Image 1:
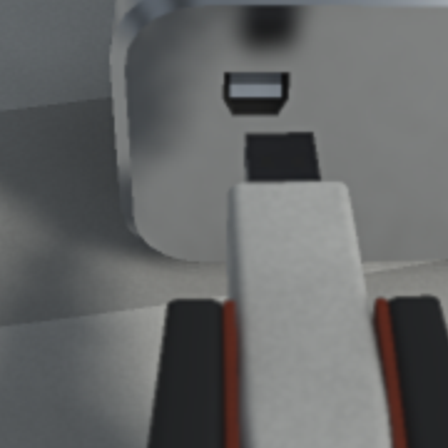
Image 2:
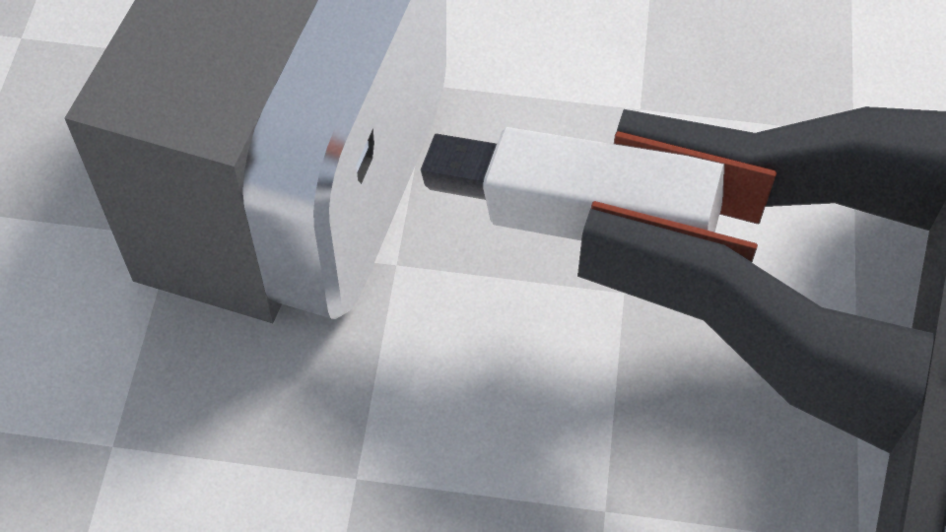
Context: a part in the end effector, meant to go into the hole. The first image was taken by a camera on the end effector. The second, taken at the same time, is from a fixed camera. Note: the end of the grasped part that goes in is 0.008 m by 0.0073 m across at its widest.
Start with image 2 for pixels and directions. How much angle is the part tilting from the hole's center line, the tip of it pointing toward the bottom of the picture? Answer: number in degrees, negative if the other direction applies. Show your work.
Tip at [430, 164]
30 mm back along its center line: [600, 193]
If it were straight, that would be at [599, 211]
The difference has a component of 17.3 px toward the top of the picture
At about 6.03 px/mm, that's 17.3 / 6.03 = 2.9 mm
Its back end leans asin(2.9 / 30) = 6° that way, so its tip points toward the bottom of the picture
Answer: 6
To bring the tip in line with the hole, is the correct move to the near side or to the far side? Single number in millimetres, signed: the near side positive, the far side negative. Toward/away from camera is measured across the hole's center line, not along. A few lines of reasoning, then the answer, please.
Image 2: tip at [430, 164], hole at [365, 159]
Image 1: tip at [277, 156], hole at [256, 94]
Let g be the gap along the axis, d the offset away from image 2's camera, and s the offset downward in image 2
s ≈ -2.1 mm
In image 2 it looks 10.8 mm out along the axis: 0.97 g + 0.24 d = 10.8
In image 1 it looks 2.2 mm across the axis (right is positive): 0.48 d - 0.88 s = 2.2
Solving: g = 11.0 mm, d = 0.7 mm
Answer: 0.7
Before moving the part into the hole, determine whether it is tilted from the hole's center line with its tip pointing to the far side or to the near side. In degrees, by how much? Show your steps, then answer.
If it were straight, the part would be seen about 79° from end-on
It's seen about 72° from end-on
Its back end leans 79 - 72 = 7° to the near side, so its tip points to the far side
Answer: 7° to the far side
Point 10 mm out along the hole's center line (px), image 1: [259, 153]
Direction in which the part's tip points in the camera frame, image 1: [-0.02, -0.54, 0.84]
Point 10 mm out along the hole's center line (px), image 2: [421, 174]
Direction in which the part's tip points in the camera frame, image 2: [-0.95, -0.18, 0.27]
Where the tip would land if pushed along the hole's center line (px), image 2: [370, 147]
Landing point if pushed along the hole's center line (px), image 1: [273, 92]
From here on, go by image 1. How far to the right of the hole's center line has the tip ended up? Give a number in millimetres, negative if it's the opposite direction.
2.2
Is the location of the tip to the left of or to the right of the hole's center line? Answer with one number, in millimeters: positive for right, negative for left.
2.2
